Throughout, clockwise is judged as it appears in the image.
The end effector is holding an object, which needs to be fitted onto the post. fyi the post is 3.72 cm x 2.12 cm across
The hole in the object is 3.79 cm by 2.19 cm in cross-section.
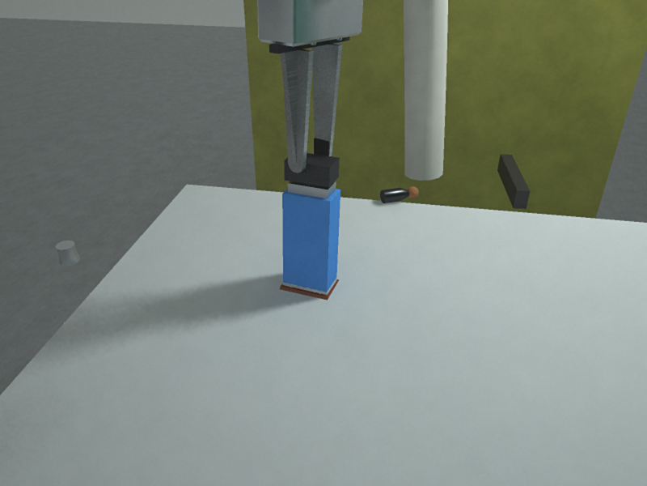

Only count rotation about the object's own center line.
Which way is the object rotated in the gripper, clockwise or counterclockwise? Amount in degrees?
16 degrees counterclockwise
